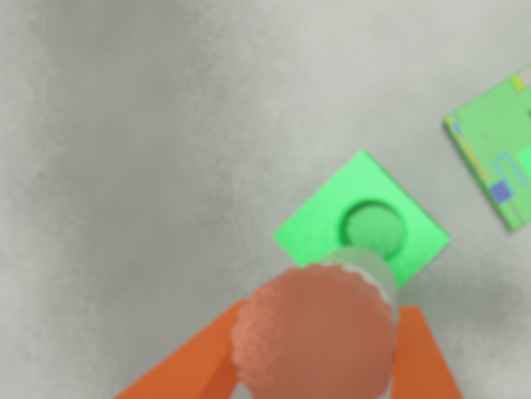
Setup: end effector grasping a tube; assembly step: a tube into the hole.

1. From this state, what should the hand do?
Shift the tube 0.10 cm left and 1.08 cm up in the image. Then slide it straight in.
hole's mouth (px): (370, 233)
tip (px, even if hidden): (353, 288)
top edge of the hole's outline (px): (370, 200)
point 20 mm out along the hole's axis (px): (366, 237)
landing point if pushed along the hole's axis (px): (373, 260)
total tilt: 1°
